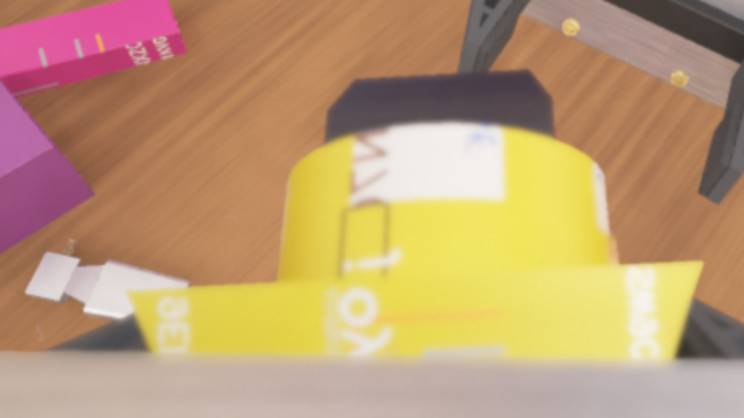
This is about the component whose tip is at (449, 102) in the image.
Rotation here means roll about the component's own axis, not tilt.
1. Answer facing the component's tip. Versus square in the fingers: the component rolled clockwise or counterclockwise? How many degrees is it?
Clockwise, 8°
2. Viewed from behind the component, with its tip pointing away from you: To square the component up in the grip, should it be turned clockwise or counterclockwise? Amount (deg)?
Clockwise, 8°
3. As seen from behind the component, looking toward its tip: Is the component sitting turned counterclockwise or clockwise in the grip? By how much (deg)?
Counterclockwise, 8°
